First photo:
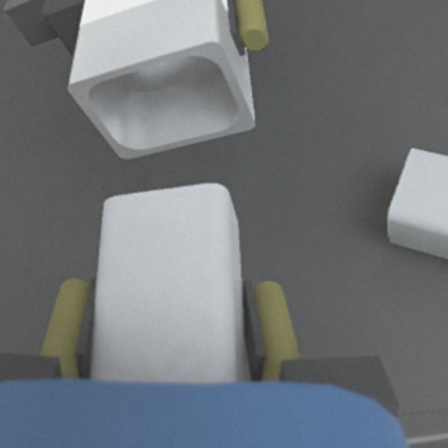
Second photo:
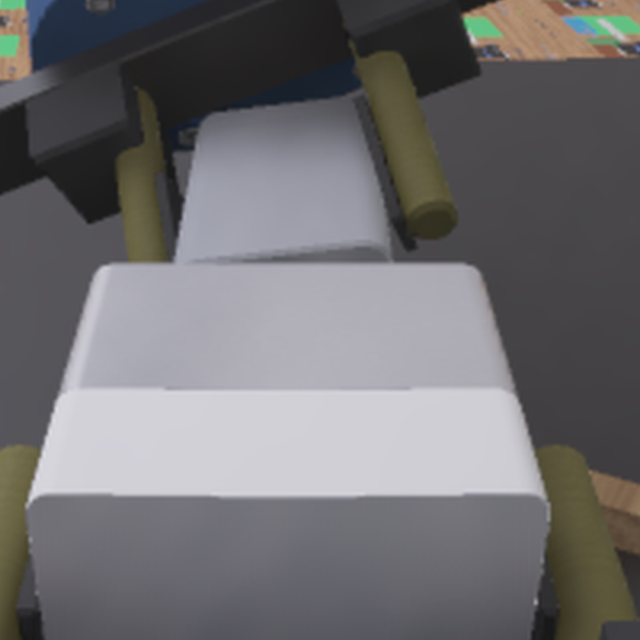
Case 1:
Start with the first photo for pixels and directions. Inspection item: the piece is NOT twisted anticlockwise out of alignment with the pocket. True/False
True

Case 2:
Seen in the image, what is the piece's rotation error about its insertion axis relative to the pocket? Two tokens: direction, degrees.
clockwise 7

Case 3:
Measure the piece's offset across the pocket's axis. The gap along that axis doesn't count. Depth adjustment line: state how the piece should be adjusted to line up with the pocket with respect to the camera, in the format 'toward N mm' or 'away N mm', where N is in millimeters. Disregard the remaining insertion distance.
toward 6.2 mm

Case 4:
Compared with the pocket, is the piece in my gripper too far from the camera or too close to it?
It's too far from the camera.

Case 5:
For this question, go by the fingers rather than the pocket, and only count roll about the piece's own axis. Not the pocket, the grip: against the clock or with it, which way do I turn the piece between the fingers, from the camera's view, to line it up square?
with

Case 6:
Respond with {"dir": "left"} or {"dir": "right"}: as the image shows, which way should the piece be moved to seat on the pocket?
{"dir": "left"}
